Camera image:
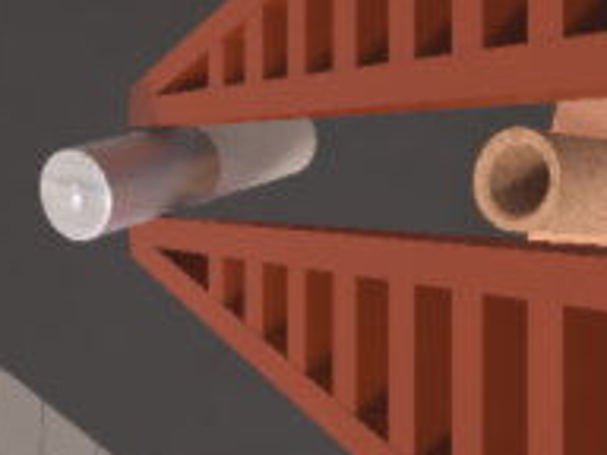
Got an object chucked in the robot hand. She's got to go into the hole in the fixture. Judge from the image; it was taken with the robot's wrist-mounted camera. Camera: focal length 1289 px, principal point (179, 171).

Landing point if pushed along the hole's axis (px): (462, 154)

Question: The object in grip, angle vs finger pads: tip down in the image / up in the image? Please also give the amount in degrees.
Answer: Up, 10°
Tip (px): (284, 136)
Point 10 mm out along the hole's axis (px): (474, 175)

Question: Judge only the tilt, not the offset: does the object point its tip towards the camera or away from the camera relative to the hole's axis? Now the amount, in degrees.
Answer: Away, 14°

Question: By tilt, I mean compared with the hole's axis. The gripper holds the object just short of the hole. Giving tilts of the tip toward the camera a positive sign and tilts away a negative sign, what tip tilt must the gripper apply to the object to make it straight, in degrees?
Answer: +14°
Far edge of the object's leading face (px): (254, 135)

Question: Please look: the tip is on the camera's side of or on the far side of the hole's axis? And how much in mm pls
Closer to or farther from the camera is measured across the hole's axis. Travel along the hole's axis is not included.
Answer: Far side, 11 mm

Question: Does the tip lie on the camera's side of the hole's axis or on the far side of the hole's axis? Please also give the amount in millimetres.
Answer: Far side, 11 mm
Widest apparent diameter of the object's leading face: 72 px
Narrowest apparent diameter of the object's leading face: 60 px
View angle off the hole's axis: 36°
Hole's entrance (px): (515, 179)
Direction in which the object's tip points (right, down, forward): [0.61, -0.17, 0.77]

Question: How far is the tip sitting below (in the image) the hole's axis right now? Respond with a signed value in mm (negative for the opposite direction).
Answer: -3

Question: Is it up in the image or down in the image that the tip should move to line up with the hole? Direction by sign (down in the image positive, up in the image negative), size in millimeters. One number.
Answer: 3
